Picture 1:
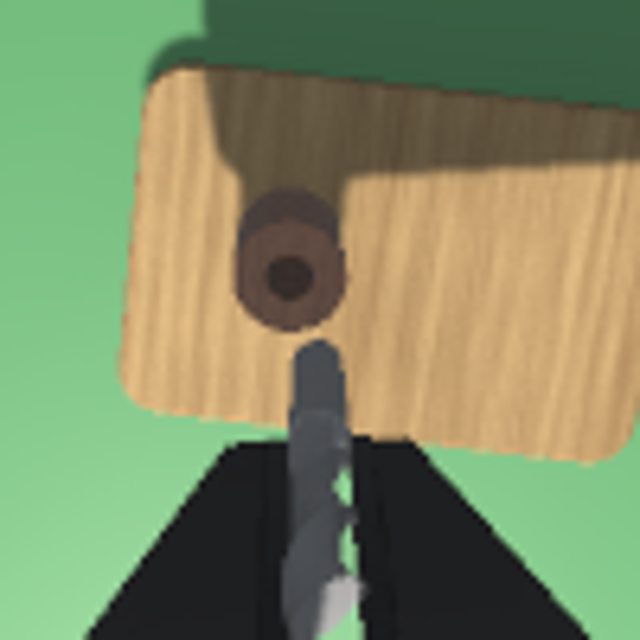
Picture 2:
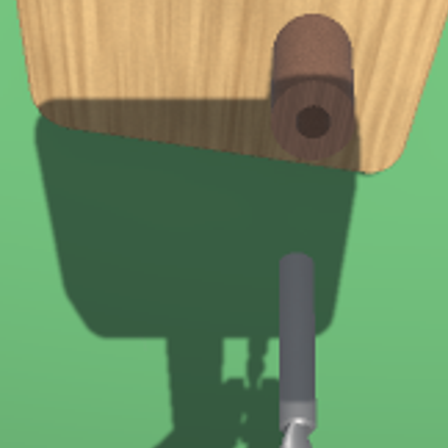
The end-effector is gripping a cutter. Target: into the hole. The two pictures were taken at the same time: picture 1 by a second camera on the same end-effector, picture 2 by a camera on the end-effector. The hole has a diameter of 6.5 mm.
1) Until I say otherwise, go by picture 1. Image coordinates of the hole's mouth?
(289, 277)
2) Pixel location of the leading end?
(317, 363)
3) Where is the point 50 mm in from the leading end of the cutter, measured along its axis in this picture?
(321, 512)
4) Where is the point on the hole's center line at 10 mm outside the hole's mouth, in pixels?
(289, 300)
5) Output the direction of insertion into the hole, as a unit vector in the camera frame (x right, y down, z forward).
[0.07, -0.24, 0.97]
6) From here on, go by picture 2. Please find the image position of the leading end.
(296, 261)
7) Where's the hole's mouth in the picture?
(313, 122)
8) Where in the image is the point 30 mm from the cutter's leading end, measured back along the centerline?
(297, 425)
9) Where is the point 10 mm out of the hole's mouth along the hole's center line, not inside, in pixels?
(313, 159)
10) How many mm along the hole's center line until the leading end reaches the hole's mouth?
34 mm
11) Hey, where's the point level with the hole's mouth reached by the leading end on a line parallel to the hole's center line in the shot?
(296, 124)
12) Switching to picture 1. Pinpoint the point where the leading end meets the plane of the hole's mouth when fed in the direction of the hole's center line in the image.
(312, 273)
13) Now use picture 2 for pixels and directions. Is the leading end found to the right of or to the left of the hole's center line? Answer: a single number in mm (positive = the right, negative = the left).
-3
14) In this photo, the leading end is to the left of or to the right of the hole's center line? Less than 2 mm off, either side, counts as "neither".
left
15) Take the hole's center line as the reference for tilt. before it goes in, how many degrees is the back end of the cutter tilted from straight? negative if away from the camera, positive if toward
-8°
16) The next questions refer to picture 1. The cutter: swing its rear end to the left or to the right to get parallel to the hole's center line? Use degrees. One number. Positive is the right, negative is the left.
1
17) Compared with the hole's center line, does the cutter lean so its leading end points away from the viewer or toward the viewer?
away
